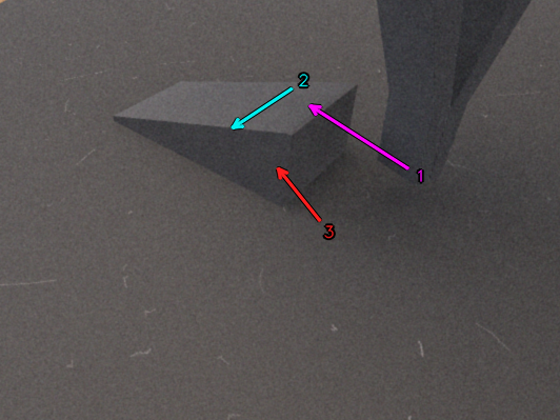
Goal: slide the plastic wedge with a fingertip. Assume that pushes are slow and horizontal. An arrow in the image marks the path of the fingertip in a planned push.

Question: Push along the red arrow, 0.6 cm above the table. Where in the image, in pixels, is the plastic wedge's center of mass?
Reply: (246, 124)

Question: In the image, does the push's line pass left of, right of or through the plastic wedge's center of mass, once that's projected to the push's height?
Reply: Through it

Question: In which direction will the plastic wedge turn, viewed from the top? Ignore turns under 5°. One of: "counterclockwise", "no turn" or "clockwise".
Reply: no turn
